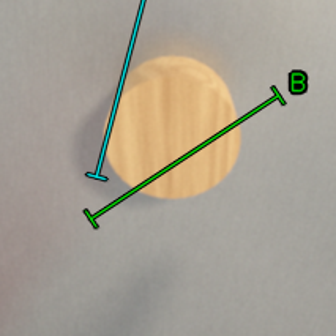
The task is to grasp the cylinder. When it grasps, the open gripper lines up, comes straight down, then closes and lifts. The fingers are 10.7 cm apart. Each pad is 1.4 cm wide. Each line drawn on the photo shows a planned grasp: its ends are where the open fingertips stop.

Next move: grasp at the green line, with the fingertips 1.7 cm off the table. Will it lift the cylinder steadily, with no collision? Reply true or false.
true
